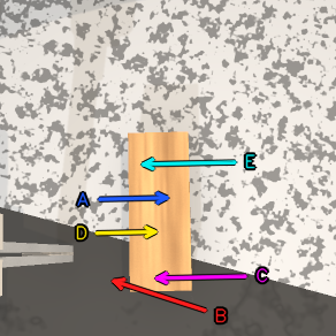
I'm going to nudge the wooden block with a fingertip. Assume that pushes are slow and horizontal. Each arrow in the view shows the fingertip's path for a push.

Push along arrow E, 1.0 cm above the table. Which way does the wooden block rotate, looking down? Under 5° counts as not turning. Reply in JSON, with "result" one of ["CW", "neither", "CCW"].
{"result": "CCW"}

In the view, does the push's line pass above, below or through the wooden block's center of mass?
Above it

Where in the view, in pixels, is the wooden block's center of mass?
(161, 213)

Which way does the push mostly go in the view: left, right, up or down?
left
